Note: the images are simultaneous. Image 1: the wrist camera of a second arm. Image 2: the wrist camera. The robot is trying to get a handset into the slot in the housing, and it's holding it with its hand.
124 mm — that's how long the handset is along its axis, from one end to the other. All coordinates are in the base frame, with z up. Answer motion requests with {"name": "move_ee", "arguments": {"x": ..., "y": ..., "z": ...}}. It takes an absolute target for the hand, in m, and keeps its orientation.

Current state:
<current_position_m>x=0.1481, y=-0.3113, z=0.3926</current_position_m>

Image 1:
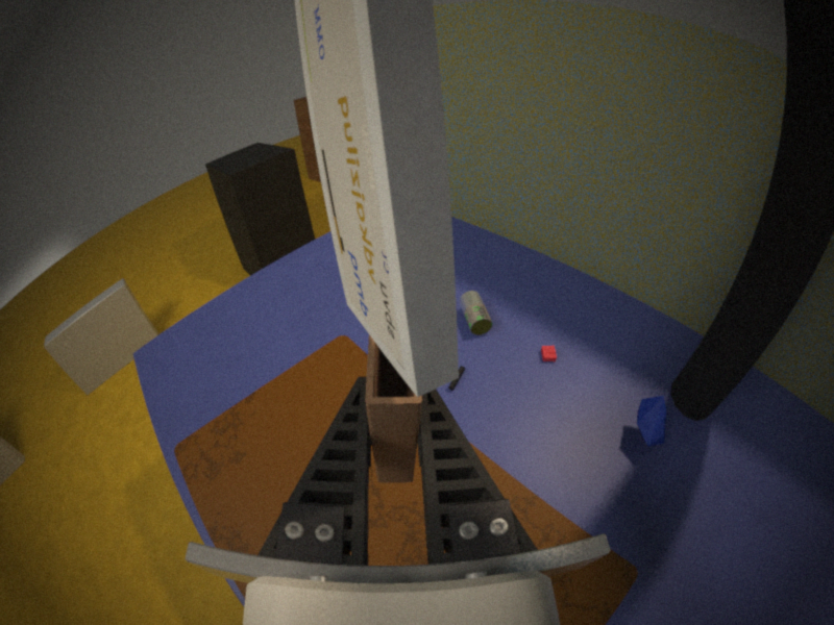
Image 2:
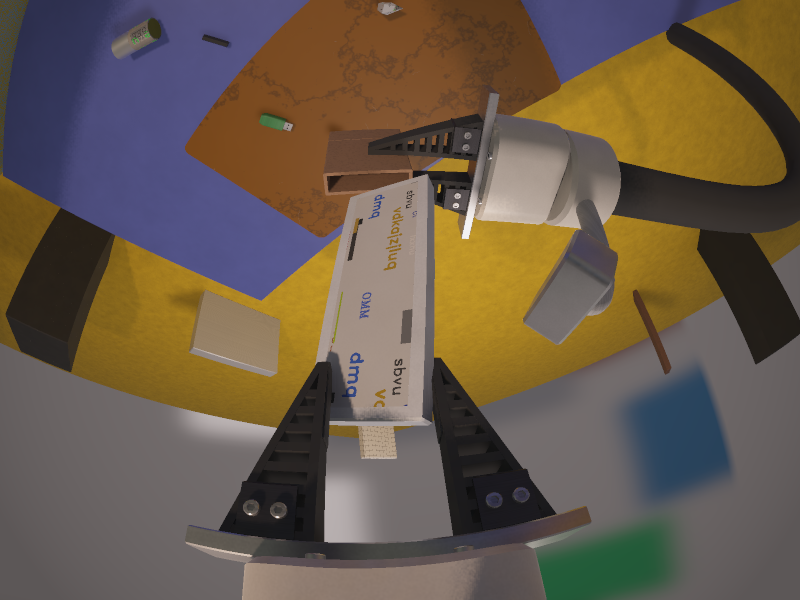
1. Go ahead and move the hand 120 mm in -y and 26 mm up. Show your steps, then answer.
Now at x=0.1481, y=-0.3113, z=0.3926
Move by x=0.0000, y=-0.1200, z=0.0260
x: 0.1481 + 0.0000 = 0.1481
y: -0.3113 - 0.1200 = -0.4313
z: 0.3926 + 0.0260 = 0.4186
Final answer: {"name": "move_ee", "arguments": {"x": 0.1481, "y": -0.4313, "z": 0.4186}}
